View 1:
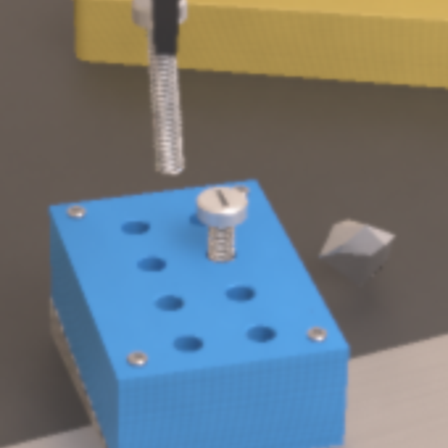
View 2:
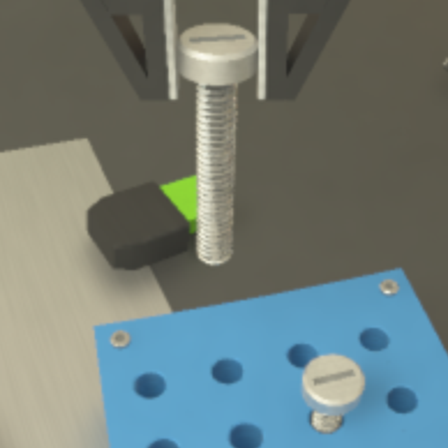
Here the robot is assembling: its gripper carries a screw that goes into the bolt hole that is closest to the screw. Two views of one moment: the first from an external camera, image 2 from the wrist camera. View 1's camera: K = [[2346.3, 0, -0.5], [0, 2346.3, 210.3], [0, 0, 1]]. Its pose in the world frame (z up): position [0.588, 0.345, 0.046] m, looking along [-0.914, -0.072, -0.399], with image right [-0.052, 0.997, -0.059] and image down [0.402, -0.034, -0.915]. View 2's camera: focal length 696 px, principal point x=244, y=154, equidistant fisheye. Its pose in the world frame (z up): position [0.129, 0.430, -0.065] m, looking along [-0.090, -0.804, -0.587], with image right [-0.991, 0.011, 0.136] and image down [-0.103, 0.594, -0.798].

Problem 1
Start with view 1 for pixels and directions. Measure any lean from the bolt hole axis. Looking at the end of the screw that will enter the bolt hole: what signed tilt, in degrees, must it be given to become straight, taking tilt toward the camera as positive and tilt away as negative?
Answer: -2°
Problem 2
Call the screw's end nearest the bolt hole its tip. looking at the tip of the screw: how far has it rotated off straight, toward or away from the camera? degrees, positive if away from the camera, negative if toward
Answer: -2°
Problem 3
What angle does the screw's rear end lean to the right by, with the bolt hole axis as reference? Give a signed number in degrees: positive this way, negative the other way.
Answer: -4
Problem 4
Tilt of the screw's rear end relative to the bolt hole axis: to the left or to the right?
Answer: left
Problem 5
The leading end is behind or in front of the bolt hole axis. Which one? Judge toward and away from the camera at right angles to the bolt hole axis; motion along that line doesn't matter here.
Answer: in front
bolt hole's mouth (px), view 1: x=169, y=301
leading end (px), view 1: x=169, y=168
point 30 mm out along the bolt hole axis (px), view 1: x=169, y=186
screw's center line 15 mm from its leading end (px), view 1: x=165, y=106
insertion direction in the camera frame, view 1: [0.03, 0.85, 0.52]
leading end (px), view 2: x=214, y=253
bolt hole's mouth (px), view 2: x=227, y=370
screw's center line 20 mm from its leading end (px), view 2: x=215, y=157
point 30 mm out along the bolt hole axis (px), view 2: x=224, y=274
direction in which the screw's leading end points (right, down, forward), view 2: [-0.03, 0.82, 0.57]
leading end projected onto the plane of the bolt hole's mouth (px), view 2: x=220, y=369
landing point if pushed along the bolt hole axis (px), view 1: x=169, y=305
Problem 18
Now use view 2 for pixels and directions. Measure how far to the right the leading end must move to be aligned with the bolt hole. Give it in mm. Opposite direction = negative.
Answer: 2
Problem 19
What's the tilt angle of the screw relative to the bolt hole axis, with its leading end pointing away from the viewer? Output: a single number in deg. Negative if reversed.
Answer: -3
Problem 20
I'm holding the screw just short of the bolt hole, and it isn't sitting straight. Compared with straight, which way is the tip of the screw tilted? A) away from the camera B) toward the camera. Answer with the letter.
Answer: B
